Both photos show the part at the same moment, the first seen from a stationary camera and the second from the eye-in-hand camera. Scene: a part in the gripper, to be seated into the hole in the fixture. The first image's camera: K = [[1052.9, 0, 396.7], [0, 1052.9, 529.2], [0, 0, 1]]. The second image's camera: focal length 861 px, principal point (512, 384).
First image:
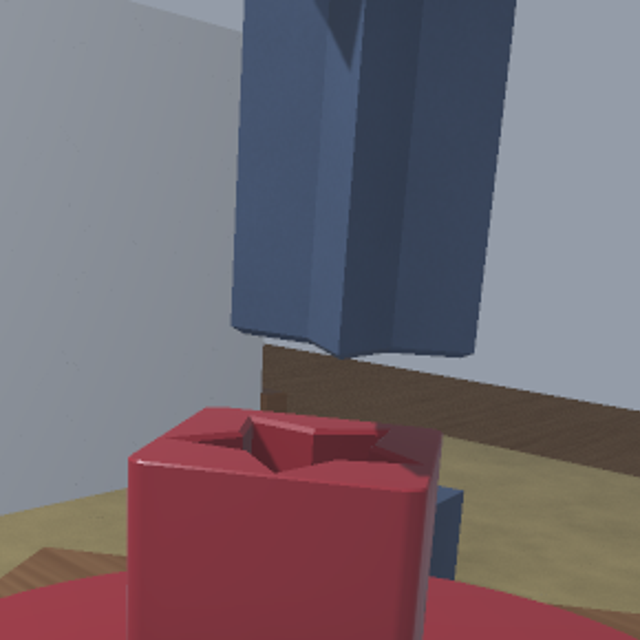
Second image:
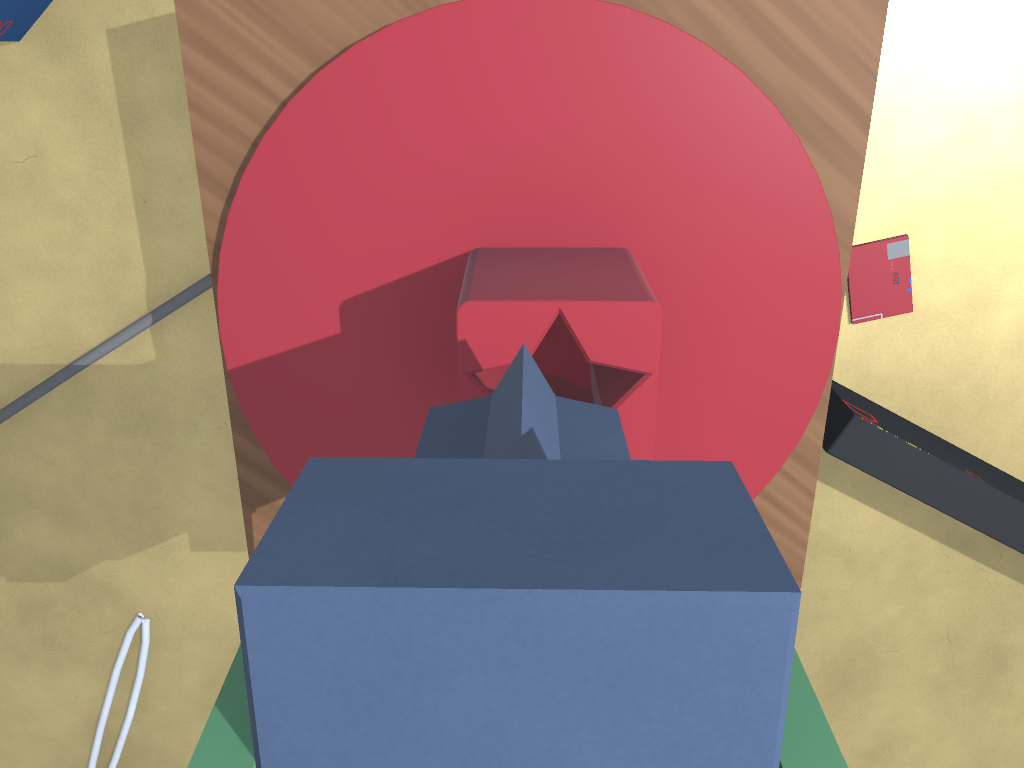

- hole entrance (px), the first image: (302, 442)
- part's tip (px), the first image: (356, 340)
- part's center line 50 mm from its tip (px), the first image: (380, 43)
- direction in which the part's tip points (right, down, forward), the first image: [-0.09, 0.94, 0.34]
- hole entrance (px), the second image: (557, 401)
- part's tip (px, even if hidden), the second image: (523, 434)
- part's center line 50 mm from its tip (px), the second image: (521, 540)
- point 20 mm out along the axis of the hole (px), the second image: (560, 434)
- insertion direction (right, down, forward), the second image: [0.01, -0.37, 0.93]
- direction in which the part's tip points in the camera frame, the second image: [0.02, -0.33, 0.94]
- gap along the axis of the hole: 20 mm
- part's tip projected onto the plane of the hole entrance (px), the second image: (522, 401)
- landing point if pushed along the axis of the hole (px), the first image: (348, 447)

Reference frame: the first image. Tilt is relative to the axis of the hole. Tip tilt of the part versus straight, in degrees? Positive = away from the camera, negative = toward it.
+3°

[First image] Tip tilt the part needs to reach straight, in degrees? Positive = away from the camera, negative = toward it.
-3°

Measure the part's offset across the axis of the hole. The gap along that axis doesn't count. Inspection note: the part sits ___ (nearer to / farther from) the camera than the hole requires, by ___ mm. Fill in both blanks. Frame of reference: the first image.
Nearer to, 1 mm

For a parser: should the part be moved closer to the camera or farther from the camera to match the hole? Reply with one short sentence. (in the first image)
It should be moved farther from the camera.

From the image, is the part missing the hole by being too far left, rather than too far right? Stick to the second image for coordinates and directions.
Yes
